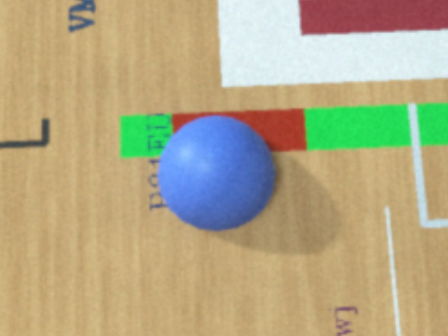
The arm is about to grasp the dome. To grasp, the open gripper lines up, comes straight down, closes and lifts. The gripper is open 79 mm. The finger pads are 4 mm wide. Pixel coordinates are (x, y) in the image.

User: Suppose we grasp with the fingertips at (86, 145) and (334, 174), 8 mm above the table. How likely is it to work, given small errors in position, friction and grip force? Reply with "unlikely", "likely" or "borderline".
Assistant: borderline
